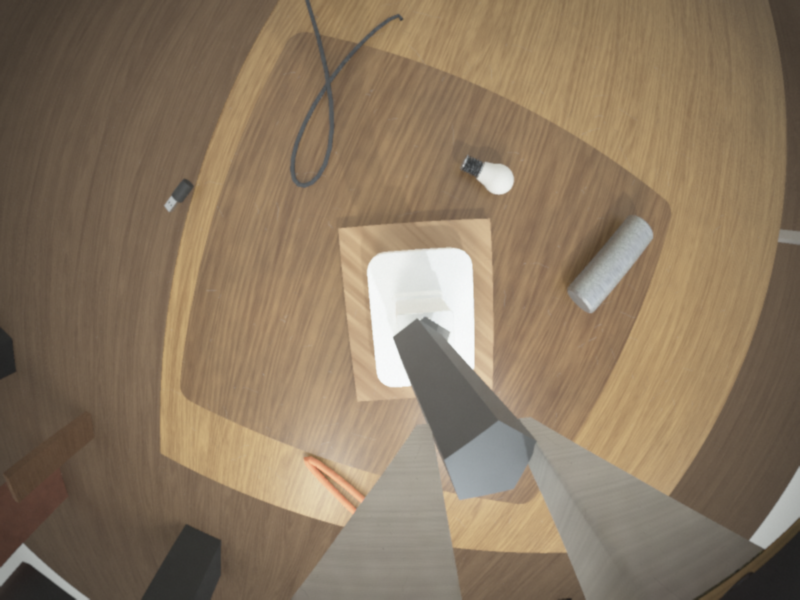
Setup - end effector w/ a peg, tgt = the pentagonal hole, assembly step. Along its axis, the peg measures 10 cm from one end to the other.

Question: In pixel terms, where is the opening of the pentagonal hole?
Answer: (426, 341)

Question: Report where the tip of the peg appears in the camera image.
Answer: (417, 343)

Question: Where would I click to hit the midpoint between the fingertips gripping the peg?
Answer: (474, 429)

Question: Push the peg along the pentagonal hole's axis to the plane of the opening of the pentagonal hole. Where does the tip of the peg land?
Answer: (415, 336)

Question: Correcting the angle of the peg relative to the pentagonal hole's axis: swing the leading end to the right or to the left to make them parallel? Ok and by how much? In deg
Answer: right, 7 degrees

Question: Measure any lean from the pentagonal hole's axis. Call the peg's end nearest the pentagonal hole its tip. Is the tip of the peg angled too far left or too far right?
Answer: Too far left

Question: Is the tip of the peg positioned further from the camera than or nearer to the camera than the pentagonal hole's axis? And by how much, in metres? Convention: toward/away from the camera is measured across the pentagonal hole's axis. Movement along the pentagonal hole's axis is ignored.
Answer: nearer, 0.0042 m

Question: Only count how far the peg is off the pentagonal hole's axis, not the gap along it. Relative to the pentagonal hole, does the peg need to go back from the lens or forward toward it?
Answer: Back from the lens, 4.2 mm.
